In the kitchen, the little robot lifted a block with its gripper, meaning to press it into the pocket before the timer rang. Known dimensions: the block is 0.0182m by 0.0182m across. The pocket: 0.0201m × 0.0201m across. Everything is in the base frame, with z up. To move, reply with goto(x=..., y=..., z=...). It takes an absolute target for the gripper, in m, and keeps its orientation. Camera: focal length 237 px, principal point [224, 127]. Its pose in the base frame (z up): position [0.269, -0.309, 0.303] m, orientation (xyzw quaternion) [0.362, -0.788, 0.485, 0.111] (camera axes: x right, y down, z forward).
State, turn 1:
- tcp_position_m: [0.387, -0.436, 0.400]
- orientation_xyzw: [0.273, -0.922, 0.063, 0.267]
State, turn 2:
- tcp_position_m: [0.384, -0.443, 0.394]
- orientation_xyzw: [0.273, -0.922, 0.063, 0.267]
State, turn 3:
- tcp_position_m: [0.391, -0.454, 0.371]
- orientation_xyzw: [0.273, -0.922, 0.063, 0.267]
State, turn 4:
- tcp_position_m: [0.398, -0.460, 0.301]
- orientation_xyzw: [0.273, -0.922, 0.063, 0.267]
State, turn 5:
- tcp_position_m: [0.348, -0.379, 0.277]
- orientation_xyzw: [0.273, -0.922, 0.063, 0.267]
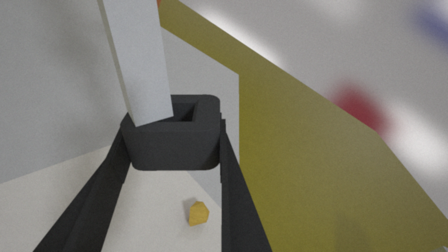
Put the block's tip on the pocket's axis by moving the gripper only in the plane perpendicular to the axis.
goto(x=0.342, y=-0.388, z=0.283)
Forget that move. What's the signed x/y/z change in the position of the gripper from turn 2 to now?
[-0.036, 0.064, -0.117]
